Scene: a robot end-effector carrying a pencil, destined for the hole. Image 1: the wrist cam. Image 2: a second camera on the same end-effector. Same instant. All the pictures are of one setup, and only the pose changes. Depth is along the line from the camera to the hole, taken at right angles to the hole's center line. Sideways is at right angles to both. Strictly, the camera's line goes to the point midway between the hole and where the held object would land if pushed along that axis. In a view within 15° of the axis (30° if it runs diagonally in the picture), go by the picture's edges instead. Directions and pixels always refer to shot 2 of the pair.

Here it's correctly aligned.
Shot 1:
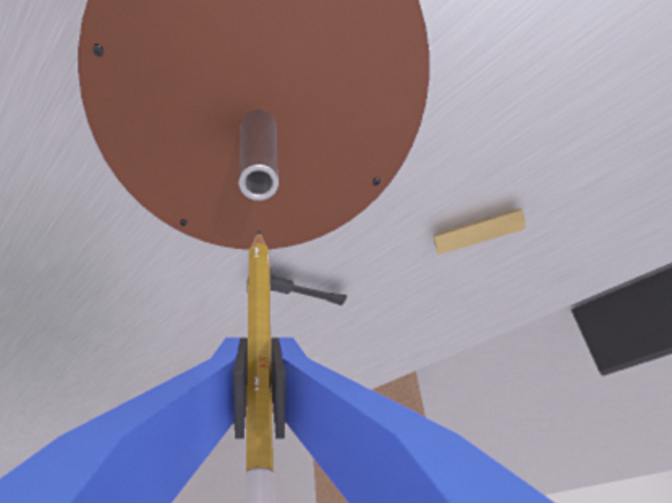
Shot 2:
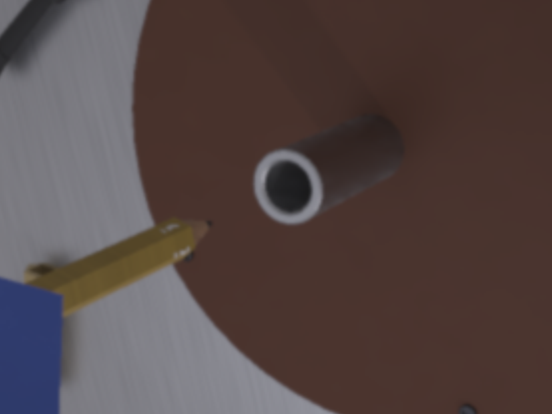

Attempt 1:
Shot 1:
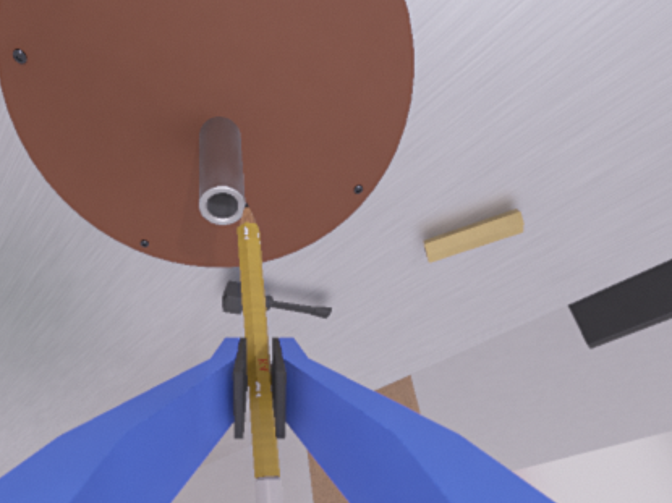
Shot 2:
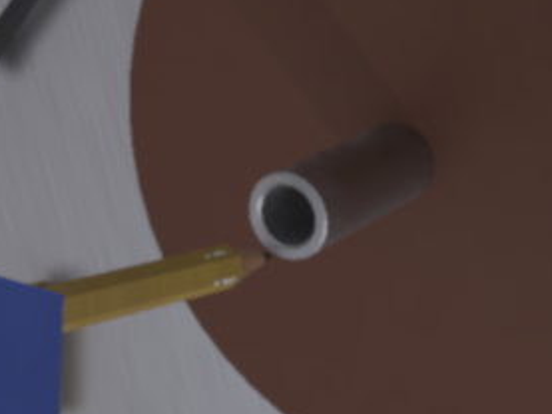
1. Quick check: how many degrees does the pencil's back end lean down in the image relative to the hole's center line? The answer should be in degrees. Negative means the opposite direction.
-10
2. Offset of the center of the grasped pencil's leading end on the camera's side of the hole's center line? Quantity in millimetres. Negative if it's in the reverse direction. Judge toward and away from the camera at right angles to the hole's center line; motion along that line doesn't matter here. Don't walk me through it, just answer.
-7.3

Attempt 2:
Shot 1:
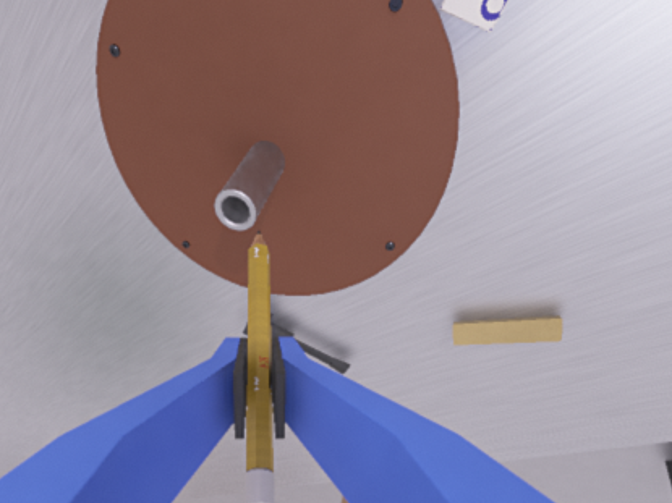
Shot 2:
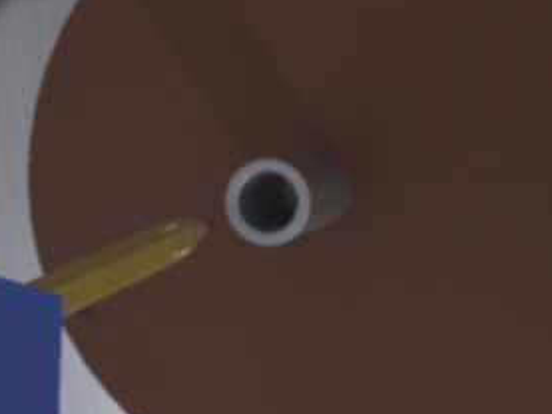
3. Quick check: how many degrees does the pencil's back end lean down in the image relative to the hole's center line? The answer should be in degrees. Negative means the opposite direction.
5
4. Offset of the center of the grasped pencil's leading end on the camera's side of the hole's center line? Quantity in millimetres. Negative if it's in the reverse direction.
-11.8

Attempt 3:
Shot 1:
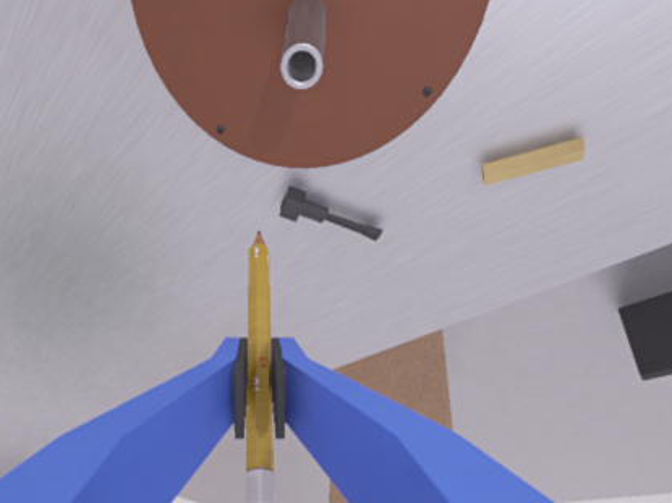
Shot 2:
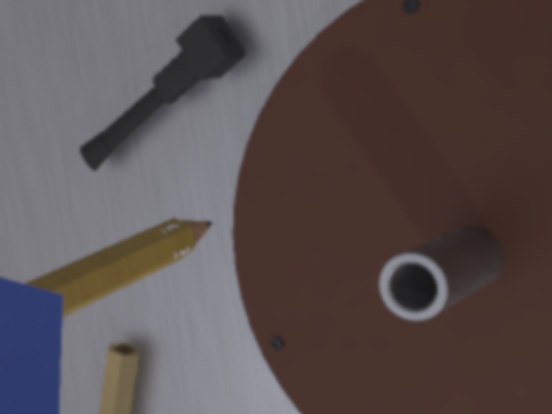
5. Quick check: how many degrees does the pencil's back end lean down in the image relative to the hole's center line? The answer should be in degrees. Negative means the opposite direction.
5
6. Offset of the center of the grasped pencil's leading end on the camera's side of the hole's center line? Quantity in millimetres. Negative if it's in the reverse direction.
-3.7

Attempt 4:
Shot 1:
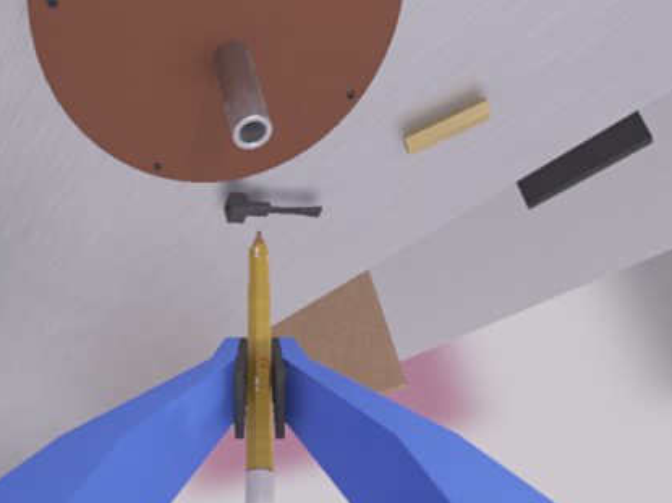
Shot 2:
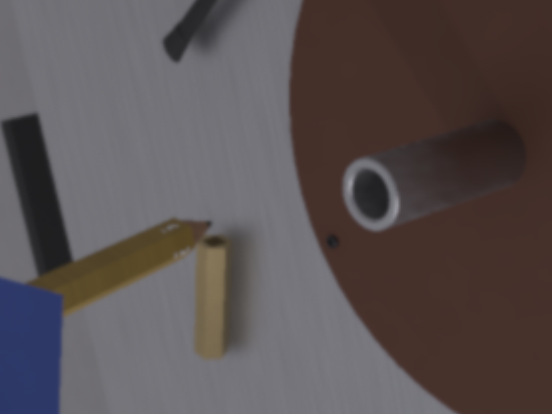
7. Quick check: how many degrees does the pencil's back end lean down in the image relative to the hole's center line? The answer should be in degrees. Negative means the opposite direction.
5
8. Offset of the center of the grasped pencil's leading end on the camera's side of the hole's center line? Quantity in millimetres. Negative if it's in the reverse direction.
6.9
